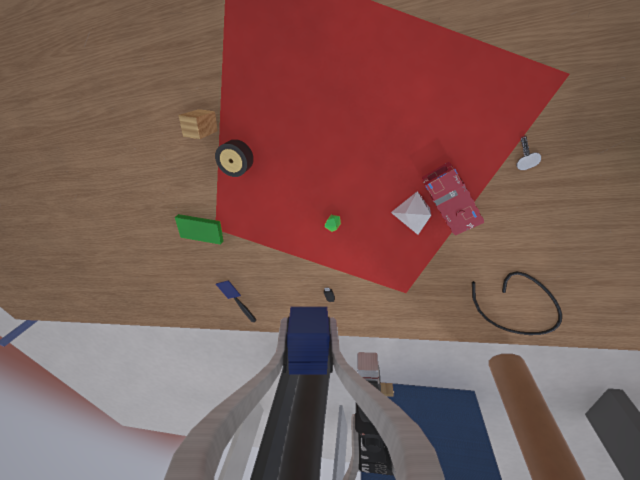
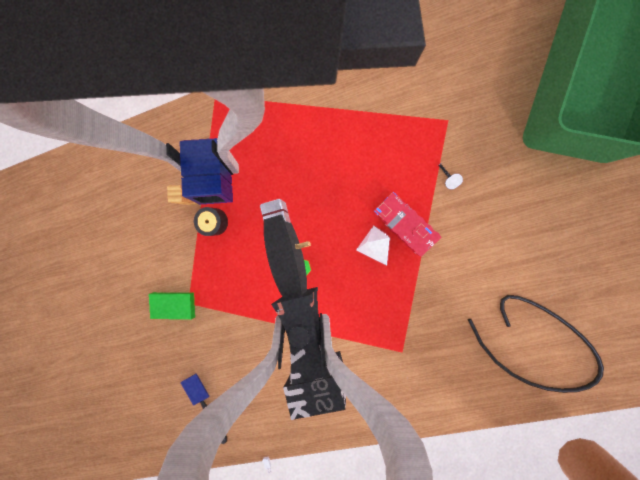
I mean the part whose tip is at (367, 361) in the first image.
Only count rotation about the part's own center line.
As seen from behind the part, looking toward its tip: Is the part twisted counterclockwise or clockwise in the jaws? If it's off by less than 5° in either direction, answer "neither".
Counterclockwise
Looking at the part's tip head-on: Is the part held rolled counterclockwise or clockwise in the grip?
Clockwise
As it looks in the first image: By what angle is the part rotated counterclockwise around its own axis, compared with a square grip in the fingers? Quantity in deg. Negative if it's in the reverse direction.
-11
